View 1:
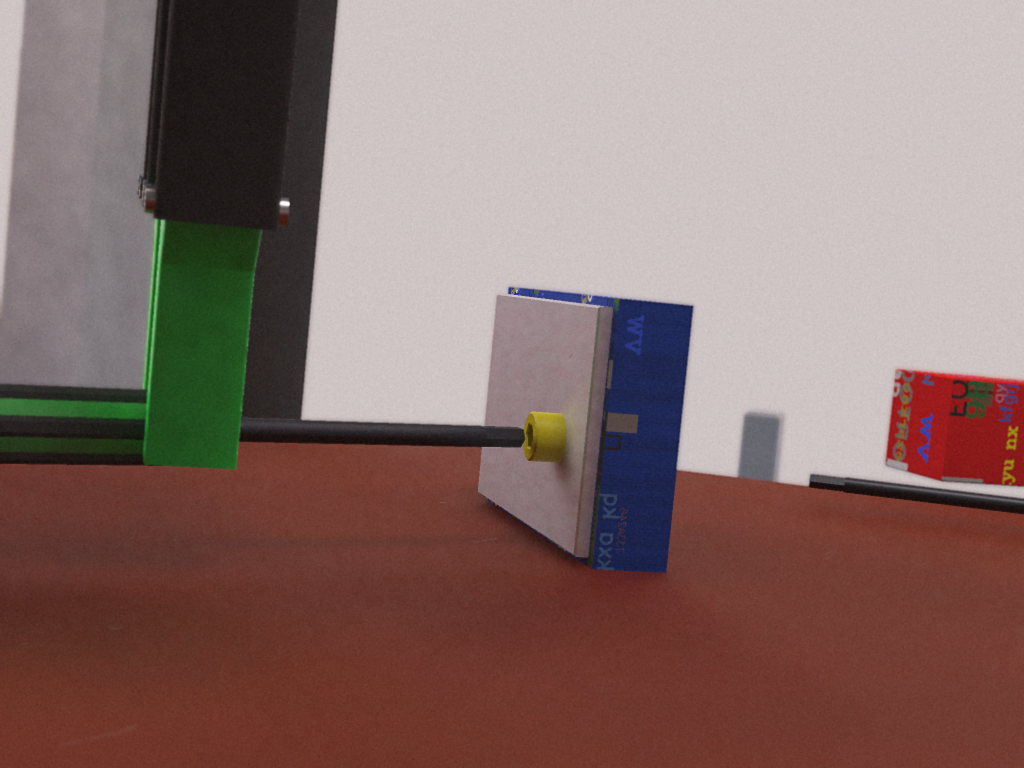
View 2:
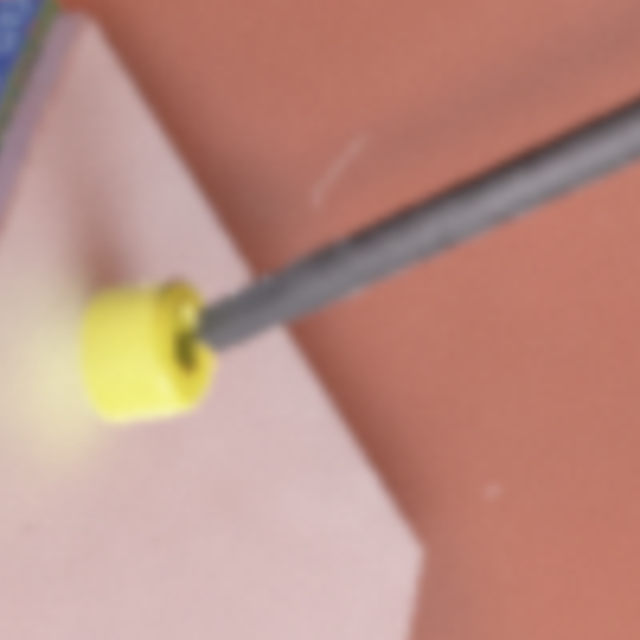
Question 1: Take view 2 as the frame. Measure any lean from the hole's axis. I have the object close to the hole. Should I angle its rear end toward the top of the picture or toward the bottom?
Bottom
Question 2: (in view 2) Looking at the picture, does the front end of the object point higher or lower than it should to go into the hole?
lower
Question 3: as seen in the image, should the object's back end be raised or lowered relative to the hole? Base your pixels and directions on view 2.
it should be lowered.
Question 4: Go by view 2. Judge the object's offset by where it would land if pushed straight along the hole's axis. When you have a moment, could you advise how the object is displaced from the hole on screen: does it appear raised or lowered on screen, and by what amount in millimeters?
Raised, 0.6 mm
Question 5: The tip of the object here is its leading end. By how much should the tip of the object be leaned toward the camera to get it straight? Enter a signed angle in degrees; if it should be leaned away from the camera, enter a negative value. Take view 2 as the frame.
15°
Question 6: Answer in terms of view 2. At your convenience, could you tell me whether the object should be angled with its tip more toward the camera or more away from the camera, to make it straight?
Toward
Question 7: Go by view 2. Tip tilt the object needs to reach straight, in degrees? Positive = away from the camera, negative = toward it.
-15°
